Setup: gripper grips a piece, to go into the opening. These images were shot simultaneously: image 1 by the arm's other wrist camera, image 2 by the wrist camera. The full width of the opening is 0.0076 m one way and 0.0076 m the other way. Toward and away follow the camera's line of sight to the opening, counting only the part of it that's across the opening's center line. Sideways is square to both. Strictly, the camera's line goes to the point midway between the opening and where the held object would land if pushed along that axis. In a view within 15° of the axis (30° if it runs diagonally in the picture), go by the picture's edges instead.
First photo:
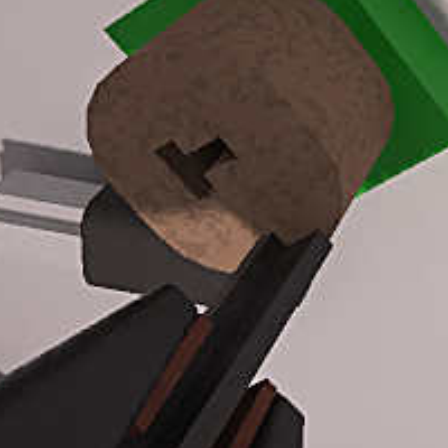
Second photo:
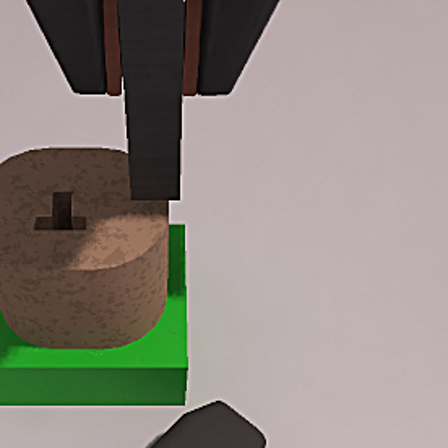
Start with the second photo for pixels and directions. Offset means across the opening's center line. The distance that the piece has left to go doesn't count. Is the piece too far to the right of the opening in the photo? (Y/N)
Y
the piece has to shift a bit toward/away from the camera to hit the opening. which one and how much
toward, 2.4 mm
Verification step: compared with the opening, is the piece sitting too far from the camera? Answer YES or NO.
YES
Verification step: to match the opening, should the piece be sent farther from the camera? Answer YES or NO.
NO
